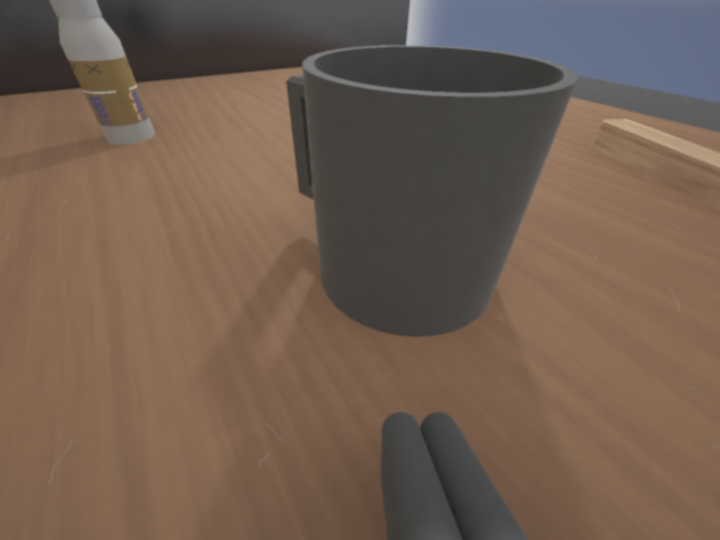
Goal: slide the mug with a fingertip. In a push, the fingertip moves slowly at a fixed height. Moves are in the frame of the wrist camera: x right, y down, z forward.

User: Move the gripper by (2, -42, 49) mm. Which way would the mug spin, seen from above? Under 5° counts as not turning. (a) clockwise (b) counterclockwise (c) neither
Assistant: c

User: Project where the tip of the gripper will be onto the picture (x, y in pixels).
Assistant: (402, 286)

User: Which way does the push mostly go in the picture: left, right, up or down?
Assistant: up
